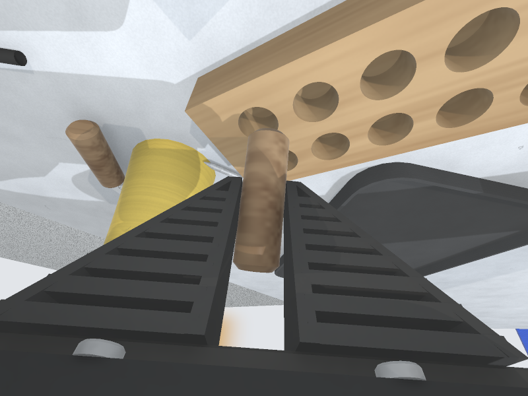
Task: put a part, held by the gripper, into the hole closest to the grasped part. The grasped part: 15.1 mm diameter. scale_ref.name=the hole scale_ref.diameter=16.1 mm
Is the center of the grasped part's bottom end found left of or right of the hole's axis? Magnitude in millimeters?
right, 4.5 mm

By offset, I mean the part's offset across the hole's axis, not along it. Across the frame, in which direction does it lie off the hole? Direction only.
right

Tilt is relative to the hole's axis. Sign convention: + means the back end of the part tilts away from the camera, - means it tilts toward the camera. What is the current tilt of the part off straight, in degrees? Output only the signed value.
+21

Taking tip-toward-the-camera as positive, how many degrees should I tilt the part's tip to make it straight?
-21 degrees

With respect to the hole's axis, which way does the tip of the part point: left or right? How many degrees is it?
right, 1°

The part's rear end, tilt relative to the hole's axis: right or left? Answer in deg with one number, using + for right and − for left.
-1

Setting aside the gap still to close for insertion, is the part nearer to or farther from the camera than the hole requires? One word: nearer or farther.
nearer

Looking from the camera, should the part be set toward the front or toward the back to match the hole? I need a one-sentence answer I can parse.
It should be set toward the back.

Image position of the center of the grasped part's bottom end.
[269, 135]

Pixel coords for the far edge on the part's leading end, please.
[268, 142]

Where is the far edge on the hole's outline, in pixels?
[257, 139]

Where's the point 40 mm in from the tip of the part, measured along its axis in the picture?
[257, 247]

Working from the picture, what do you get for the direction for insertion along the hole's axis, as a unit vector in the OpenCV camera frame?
[0.06, -0.84, 0.55]

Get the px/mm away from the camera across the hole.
2.0

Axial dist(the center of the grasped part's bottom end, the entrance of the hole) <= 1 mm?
no

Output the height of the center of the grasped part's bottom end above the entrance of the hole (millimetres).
9.3 mm

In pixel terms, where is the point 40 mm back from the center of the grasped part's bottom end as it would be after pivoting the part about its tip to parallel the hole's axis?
[262, 237]

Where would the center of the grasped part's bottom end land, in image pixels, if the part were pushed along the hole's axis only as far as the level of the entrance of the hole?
[270, 119]
